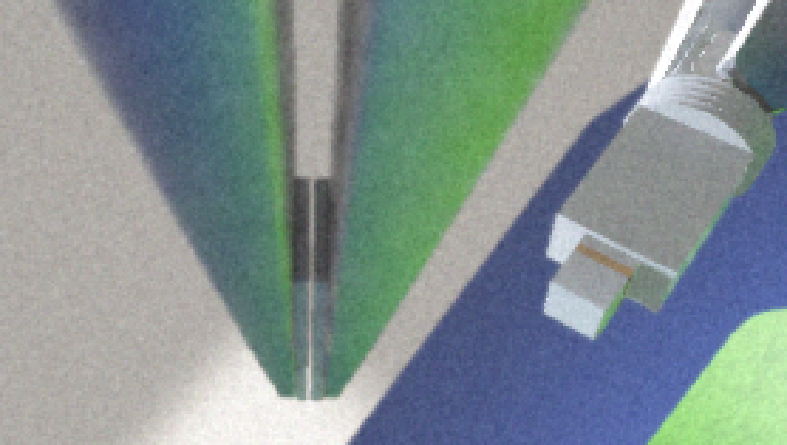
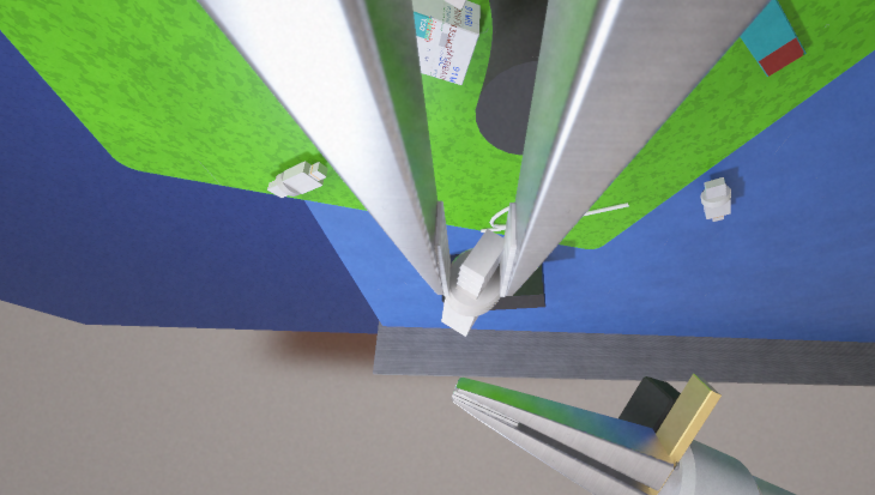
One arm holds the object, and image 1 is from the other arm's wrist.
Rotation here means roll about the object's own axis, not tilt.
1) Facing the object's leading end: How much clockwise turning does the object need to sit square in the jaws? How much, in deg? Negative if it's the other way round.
29.9
